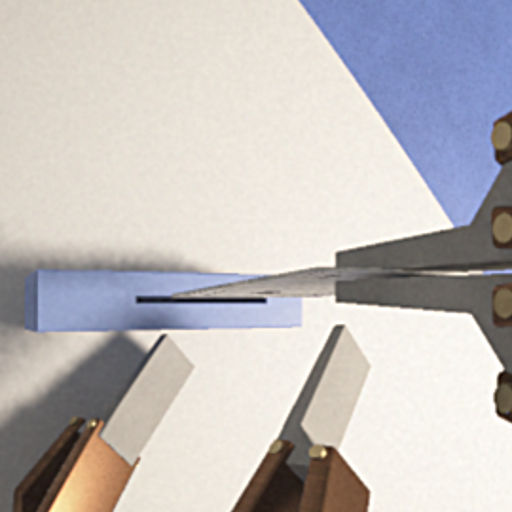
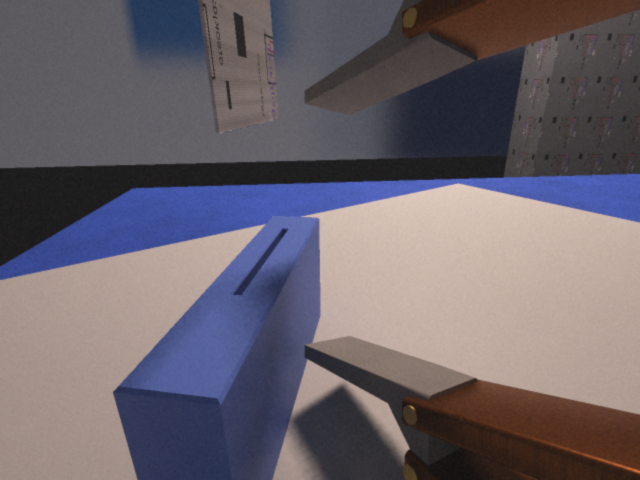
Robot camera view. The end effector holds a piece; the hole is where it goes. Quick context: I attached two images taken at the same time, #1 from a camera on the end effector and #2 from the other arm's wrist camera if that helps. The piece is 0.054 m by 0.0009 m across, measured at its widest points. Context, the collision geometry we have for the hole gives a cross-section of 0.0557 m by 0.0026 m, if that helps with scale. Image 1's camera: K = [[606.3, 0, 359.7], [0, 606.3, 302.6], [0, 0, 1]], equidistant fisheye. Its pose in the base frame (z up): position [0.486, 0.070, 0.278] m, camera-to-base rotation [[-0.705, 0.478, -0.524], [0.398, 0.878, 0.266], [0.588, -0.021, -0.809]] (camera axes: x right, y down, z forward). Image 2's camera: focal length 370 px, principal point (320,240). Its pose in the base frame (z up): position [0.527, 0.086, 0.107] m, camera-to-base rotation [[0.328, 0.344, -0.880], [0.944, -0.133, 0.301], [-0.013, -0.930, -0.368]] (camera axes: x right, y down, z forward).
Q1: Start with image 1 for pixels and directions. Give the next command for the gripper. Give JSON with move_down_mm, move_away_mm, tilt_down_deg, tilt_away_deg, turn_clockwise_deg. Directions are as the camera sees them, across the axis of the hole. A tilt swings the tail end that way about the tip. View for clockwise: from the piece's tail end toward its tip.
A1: {"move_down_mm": 0.2, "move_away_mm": 1.2, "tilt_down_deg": 1, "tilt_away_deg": 0, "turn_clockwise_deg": 0}
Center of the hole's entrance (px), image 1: (203,299)
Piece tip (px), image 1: (249,295)
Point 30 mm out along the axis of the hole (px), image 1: (234,297)
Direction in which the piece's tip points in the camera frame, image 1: [-0.59, 0.05, 0.81]
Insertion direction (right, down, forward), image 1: [-0.59, 0.02, 0.81]
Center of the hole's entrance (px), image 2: (265,255)
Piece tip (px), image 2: (254,125)
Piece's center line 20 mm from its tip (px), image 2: (247,53)
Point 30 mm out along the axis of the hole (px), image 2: (259,171)
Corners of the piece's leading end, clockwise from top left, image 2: (218,133), (275,119), (277,119), (221,133)
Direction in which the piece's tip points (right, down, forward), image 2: [0.04, 0.93, 0.36]
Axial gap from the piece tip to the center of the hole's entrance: 44.6 mm
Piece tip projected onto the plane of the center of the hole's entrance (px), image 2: (264,256)
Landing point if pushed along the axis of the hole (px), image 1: (201,299)
